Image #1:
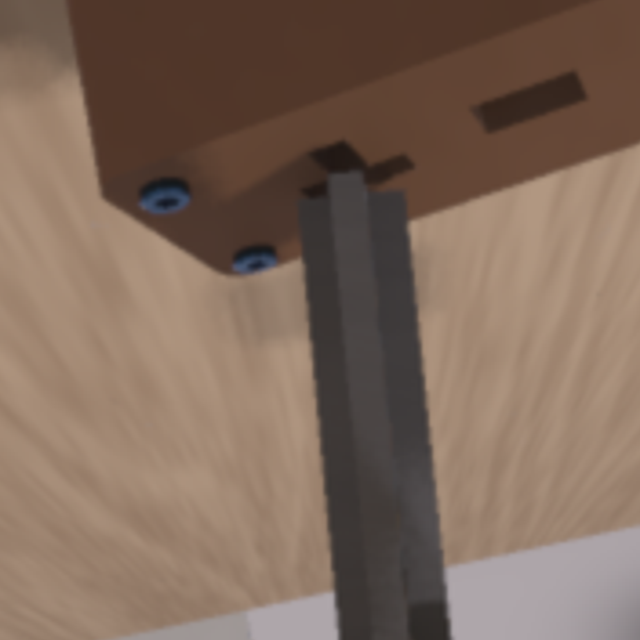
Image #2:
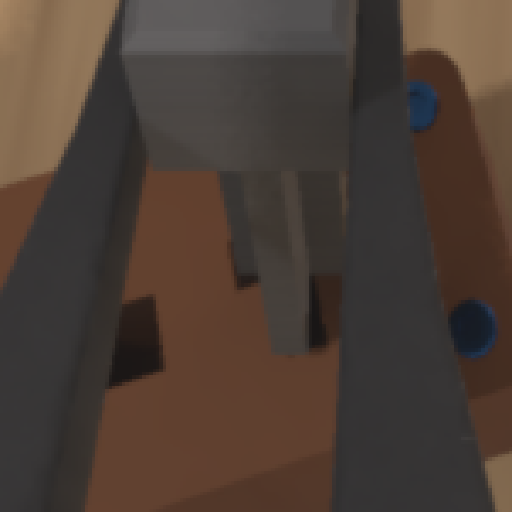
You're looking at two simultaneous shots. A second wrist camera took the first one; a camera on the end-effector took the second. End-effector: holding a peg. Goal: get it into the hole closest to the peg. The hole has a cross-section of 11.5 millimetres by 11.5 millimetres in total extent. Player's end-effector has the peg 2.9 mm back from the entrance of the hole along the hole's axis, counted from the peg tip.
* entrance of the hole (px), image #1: (347, 167)
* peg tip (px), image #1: (349, 189)
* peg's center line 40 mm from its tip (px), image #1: (389, 593)
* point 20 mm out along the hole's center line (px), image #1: (389, 353)
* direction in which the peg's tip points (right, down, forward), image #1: [-0.10, -0.99, 0.11]
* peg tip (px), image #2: (292, 292)
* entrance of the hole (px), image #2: (295, 285)
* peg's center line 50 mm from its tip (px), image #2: (260, 74)
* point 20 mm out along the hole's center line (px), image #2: (256, 241)
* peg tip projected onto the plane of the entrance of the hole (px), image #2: (297, 298)
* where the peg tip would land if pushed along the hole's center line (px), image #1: (343, 163)

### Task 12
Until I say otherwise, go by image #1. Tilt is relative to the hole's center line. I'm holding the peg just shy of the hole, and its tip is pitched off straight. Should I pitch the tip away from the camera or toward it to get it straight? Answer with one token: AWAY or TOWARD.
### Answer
AWAY

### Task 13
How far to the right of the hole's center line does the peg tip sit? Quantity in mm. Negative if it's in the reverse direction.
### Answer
-0.3

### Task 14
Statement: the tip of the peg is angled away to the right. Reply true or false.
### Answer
true

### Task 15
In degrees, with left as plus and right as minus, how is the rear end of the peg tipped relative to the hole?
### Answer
+7°

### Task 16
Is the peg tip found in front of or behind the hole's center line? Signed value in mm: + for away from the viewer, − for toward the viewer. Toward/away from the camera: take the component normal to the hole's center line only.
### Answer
-1.1

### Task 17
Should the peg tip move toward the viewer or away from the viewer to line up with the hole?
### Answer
away

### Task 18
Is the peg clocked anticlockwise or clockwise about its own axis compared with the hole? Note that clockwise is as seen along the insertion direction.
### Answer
clockwise
